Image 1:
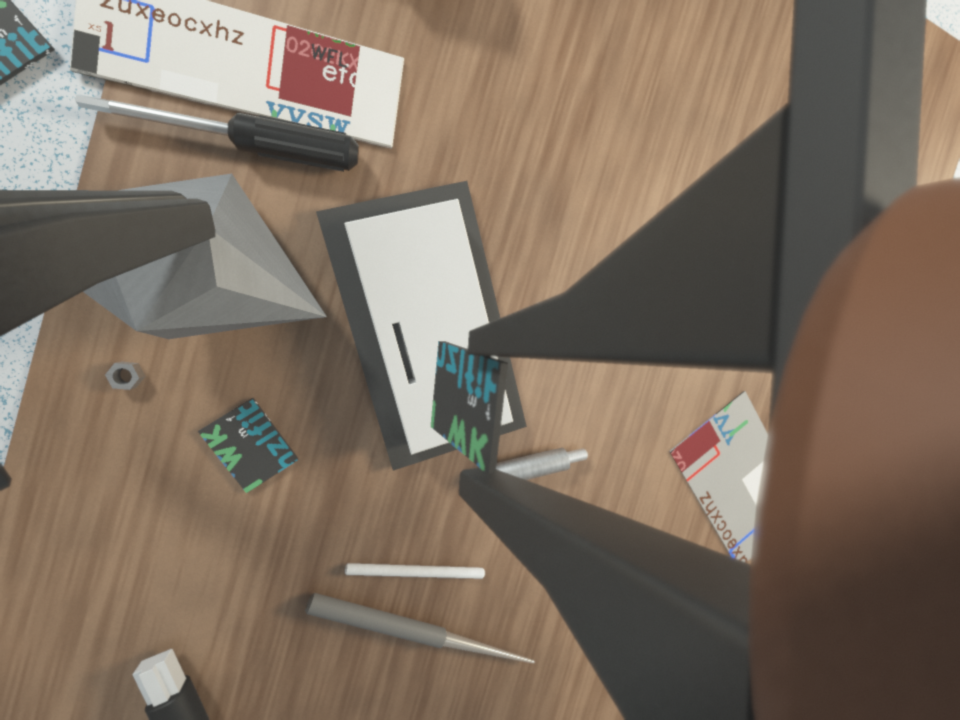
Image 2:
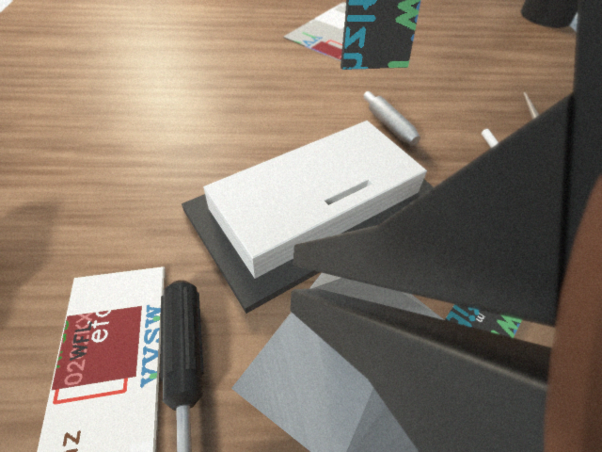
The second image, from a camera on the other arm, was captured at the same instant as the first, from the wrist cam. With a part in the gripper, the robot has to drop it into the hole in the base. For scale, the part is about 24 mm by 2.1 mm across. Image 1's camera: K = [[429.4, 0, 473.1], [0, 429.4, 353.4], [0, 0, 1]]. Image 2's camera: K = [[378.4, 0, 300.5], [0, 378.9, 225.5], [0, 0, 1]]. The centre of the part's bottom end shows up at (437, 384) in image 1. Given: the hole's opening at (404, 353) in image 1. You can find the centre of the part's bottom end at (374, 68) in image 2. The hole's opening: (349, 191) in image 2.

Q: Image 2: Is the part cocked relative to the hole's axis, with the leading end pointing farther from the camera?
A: No
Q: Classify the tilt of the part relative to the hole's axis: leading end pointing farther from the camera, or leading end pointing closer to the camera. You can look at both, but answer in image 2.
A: Closer
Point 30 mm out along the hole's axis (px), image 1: (410, 362)
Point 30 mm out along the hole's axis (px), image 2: (360, 137)
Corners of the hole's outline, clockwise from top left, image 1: (391, 324), (399, 321), (416, 382), (408, 384)
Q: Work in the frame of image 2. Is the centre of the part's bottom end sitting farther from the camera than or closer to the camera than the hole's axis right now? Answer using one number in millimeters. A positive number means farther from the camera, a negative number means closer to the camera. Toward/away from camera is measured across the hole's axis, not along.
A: 6.3
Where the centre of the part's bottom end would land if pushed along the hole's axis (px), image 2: (351, 181)
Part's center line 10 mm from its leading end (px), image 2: (379, 35)
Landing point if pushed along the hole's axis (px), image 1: (417, 361)
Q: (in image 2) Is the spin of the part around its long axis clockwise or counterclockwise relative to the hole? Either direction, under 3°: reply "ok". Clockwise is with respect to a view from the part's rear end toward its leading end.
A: Clockwise
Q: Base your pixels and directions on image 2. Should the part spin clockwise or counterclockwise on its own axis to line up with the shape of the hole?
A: Counterclockwise
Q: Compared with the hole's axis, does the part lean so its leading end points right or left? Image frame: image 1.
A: Left
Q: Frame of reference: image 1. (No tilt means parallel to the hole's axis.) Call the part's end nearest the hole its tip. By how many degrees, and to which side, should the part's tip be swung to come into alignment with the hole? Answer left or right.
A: 15.1 degrees, right
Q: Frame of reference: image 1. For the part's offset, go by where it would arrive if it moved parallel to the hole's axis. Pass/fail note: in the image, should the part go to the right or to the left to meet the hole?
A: To the left
